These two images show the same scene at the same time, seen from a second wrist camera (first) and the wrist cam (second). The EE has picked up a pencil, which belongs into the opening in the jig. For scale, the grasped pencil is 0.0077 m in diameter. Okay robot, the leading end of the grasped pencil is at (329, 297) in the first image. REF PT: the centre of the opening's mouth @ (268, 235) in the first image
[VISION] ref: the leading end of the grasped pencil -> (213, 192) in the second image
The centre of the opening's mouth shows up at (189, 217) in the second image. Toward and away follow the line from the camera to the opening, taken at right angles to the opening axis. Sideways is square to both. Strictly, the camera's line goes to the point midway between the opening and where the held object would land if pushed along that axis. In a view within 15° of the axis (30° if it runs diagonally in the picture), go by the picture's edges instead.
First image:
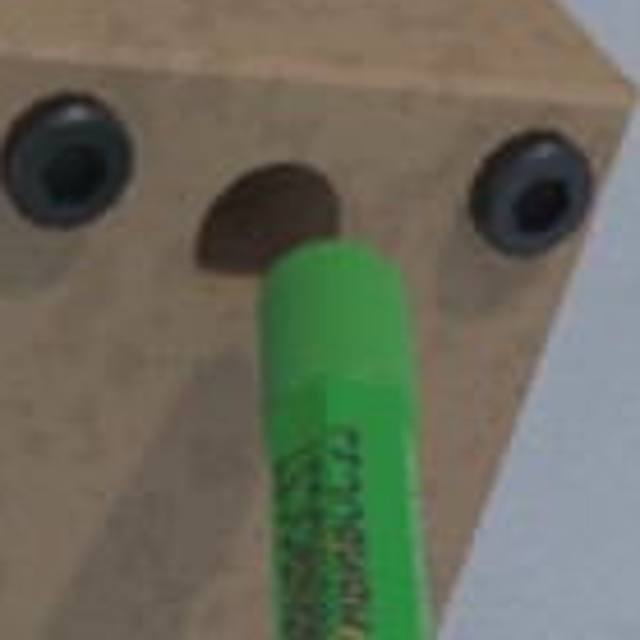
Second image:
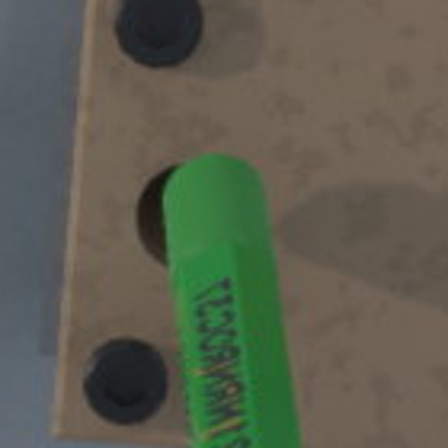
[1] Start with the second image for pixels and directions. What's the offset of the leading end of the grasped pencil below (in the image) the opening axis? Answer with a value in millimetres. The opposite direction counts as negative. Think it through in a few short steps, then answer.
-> Leading end at (213, 192), opening at (189, 217)
Gap along the axis ≈ 3.3 mm
Pushed straight in, it lands at (212, 184)
Its miss has a component of 33.2 px toward the top of the picture
Scale that way ≈ 13.21 px/mm
Offset = 33.2 / 13.21 = 2.5 mm
Final answer: -2.5
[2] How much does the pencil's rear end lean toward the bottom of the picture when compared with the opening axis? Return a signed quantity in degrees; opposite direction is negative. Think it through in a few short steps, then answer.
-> Leading end at (213, 192)
30 mm back along its center line: (242, 430)
If it were straight, that would be at (225, 273)
The difference has a component of 163.9 px toward the bottom of the picture
At about 15.07 px/mm, that's 163.9 / 15.07 = 10.9 mm
Its rear end leans asin(10.9 / 30) = 21° that way, so its leading end points toward the top of the picture
Final answer: 21
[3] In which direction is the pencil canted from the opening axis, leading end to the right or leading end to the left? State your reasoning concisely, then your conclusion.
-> Leading end at (213, 192)
30 mm back along its center line: (242, 430)
If it were straight, that would be at (225, 273)
The difference has a component of 20.4 px to the right
At about 15.25 px/mm, that's 20.4 / 15.25 = 1.3 mm
Its rear end leans asin(1.3 / 30) = 2° that way, so its leading end points to the left
Final answer: Left
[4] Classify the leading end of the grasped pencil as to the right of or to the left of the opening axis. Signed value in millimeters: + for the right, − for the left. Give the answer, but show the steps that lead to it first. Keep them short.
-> Leading end at (213, 192), opening at (189, 217)
Gap along the axis ≈ 3.3 mm
Pushed straight in, it lands at (212, 184)
Its miss has a component of 23.0 px to the right
Scale that way ≈ 13.06 px/mm
Offset = 23.0 / 13.06 = 1.8 mm
Final answer: 1.8
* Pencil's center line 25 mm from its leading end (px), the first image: (350, 586)
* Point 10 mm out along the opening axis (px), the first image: (346, 338)
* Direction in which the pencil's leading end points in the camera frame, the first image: [-0.01, -0.72, 0.70]
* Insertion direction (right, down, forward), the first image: [-0.37, -0.68, 0.63]
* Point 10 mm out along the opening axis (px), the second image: (191, 243)
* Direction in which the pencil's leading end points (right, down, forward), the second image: [-0.05, -0.70, 0.71]
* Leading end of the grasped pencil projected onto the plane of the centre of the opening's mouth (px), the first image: (305, 264)
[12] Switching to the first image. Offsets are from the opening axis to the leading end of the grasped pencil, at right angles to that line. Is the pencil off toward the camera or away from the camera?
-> away from the camera
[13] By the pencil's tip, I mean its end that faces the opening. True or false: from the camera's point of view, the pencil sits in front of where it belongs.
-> False
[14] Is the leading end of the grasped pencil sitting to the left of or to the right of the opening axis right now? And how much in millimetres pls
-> Right, 0.6 mm
